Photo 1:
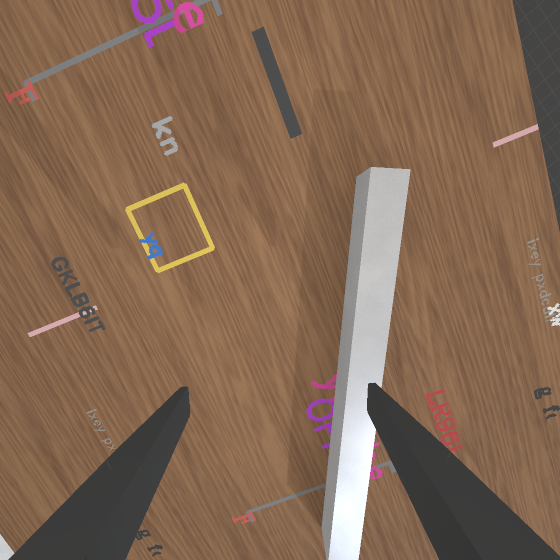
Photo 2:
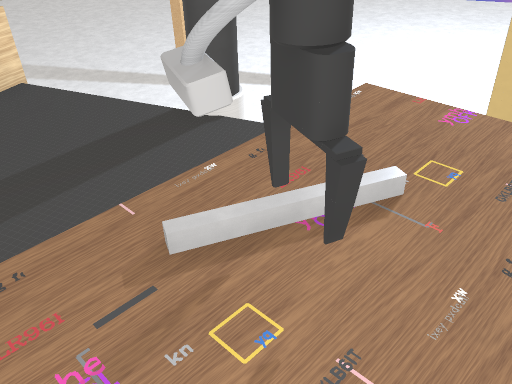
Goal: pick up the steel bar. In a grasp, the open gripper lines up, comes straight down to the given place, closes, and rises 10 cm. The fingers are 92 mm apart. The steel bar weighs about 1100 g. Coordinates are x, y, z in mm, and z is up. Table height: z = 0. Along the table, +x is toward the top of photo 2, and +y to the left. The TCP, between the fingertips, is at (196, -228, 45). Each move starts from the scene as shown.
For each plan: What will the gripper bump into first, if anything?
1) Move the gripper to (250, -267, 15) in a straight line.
Nothing
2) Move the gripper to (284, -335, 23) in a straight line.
Nothing
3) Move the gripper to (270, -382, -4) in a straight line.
The steel bar
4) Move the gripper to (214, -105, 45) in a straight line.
Nothing
